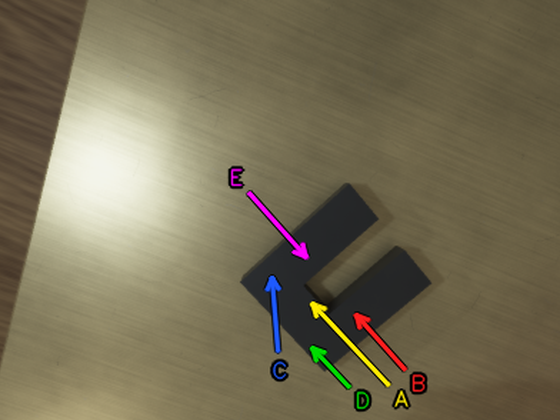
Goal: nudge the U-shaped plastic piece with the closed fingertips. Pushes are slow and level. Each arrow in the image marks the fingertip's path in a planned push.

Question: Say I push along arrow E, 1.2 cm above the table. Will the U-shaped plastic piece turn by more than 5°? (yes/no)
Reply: no
